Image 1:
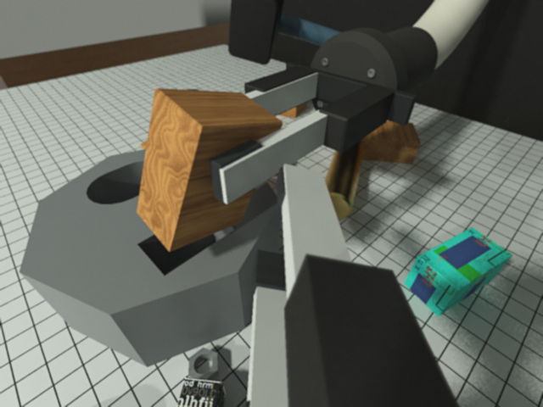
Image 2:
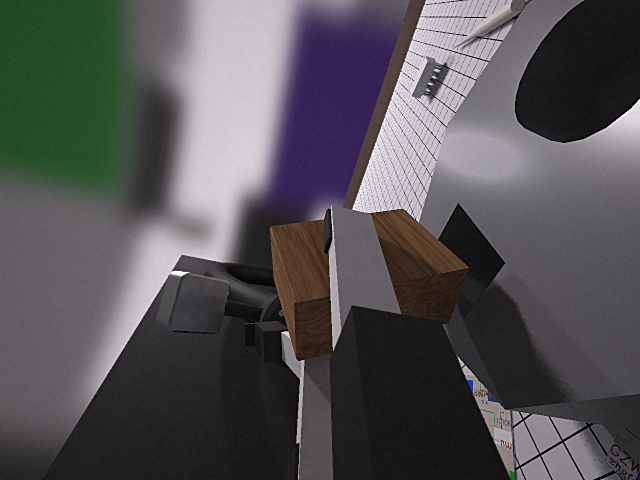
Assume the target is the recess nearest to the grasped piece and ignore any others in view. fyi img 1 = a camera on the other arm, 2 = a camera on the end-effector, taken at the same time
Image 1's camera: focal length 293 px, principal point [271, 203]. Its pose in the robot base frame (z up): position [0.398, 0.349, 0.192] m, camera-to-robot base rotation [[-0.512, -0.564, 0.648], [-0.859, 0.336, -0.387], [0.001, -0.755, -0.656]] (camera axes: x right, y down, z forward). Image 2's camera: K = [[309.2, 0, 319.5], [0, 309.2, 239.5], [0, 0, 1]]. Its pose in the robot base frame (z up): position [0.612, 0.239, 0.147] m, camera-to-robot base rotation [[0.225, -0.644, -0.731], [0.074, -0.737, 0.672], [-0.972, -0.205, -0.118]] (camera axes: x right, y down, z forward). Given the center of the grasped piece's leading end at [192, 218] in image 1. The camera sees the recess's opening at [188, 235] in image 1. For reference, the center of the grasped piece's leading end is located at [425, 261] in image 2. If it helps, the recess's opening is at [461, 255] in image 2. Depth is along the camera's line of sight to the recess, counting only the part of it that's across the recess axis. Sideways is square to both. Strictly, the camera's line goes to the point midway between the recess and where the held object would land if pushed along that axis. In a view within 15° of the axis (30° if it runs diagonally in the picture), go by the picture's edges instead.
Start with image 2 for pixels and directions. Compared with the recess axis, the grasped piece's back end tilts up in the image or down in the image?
Down
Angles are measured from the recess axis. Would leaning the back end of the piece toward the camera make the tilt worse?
Yes
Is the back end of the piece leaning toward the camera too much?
Yes
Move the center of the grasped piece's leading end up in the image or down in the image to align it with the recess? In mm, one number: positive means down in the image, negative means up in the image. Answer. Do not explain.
-5.6
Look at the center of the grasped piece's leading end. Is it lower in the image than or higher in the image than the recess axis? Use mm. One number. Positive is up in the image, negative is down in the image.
-5.6
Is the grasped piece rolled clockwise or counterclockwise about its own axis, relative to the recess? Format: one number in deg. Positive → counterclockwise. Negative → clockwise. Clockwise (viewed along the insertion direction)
+2
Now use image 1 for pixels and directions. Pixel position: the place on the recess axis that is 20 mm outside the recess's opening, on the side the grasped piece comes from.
[181, 210]
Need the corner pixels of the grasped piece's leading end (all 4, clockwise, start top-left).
[138, 213], [209, 193], [238, 222], [169, 251]
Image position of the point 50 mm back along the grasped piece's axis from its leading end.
[216, 136]
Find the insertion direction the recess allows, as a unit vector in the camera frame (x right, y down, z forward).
[0.00, 0.75, 0.66]
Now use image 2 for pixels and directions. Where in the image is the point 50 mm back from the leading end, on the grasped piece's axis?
[317, 281]
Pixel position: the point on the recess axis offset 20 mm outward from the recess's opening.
[419, 246]
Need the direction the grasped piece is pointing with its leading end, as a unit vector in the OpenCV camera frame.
[0.96, -0.15, 0.26]
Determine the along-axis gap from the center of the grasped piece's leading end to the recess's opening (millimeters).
15.5 mm
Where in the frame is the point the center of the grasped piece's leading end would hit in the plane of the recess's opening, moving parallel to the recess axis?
[457, 268]
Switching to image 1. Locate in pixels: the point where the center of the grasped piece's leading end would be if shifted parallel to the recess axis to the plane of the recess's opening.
[197, 238]
